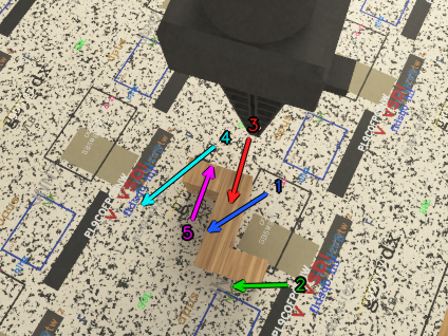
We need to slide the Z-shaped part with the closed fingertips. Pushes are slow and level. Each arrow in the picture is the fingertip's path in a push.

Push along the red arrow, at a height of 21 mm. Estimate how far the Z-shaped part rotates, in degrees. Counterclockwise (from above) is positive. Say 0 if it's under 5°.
0
